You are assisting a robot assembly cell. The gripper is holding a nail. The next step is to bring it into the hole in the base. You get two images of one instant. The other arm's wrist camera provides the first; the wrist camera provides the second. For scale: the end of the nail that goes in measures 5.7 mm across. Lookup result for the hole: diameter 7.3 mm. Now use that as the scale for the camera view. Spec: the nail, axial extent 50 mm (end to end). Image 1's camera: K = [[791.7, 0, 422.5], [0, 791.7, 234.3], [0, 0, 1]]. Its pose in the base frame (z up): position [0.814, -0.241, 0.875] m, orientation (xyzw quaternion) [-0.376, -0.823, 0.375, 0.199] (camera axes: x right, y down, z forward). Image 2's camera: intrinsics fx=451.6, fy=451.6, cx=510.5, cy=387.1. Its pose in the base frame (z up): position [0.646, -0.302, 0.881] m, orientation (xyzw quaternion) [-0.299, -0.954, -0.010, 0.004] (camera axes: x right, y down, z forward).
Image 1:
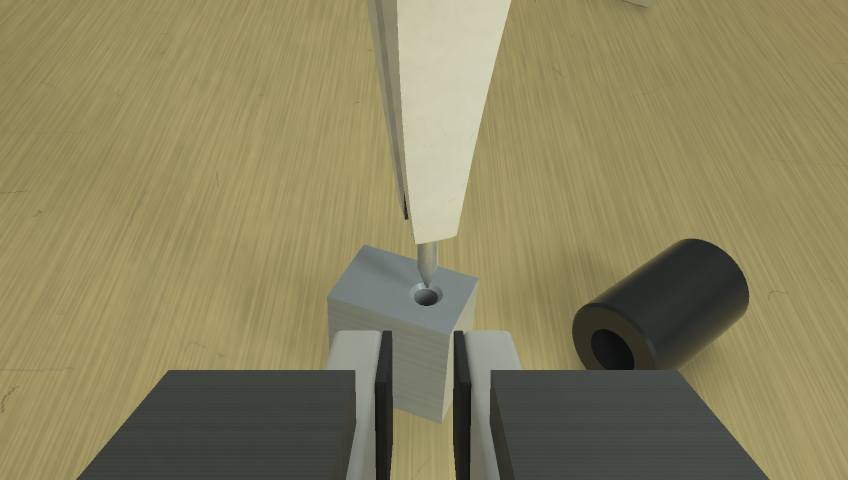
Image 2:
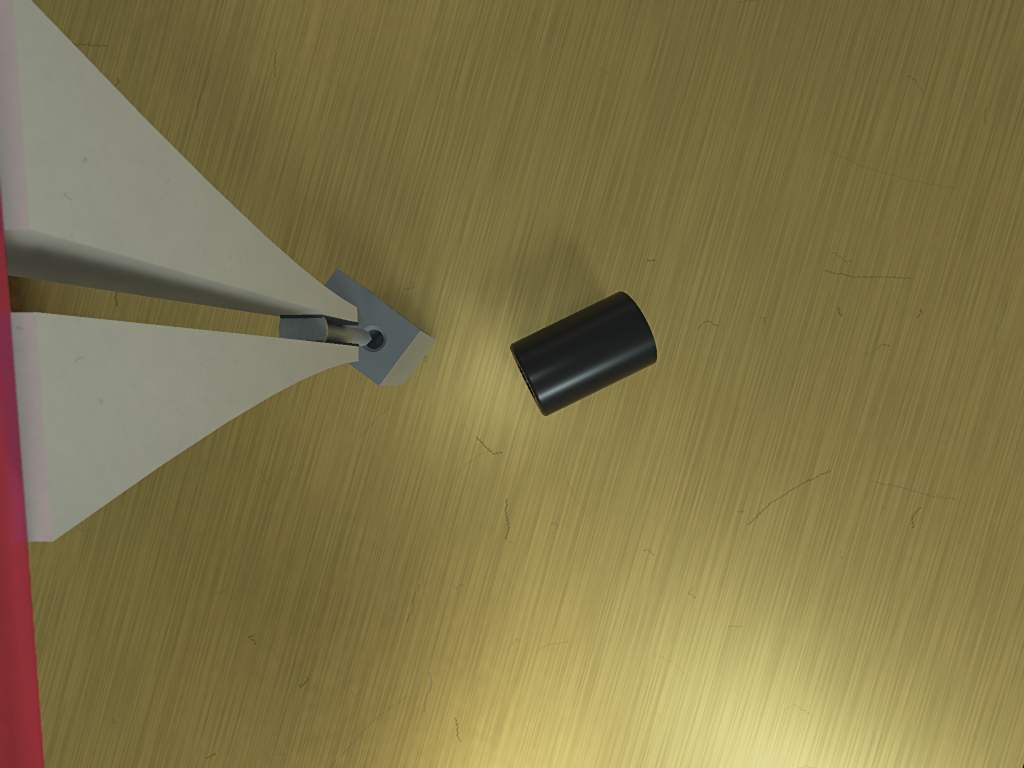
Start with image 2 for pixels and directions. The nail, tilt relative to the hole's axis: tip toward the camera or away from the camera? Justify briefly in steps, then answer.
Tip at [370, 338]
30 mm back along its center line: [335, 334]
If it were straight, that would be at [341, 329]
The difference has a component of 4.3 px away from the camera
At about 3.36 px/mm, that's 4.3 / 3.36 = 1.3 mm
Its rear end leans asin(1.3 / 30) = 2° that way, so its tip points toward the camera
So: toward
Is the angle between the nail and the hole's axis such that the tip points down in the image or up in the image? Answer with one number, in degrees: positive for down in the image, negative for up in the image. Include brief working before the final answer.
Tip at [370, 338]
30 mm back along its center line: [335, 334]
If it were straight, that would be at [341, 329]
The difference has a component of 5.7 px down in the image
At about 3.34 px/mm, that's 5.7 / 3.34 = 1.7 mm
Its rear end leans asin(1.7 / 30) = 3° that way, so its tip points up in the image
So: -3
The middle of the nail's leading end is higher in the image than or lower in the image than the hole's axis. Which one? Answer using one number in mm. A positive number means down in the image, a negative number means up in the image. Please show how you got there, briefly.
Tip at [370, 338], hole at [372, 338]
Gap along the axis ≈ 3.1 mm
Pushed straight in, it lands at [373, 339]
Its miss has a component of 0.6 px down in the image
Scale that way ≈ 2.68 px/mm
Offset = 0.6 / 2.68 = 0.2 mm
So: +0.2
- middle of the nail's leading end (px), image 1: [427, 287]
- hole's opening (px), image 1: [426, 294]
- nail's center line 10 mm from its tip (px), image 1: [427, 263]
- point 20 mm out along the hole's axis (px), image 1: [429, 242]
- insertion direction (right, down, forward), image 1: [-0.05, 0.77, 0.64]
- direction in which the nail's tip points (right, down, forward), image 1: [0.00, 0.73, 0.68]
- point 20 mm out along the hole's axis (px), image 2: [355, 333]
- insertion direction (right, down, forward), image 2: [-0.01, -0.02, 1.00]
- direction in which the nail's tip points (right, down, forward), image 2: [0.04, -0.06, 1.00]
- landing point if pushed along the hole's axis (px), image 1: [426, 294]
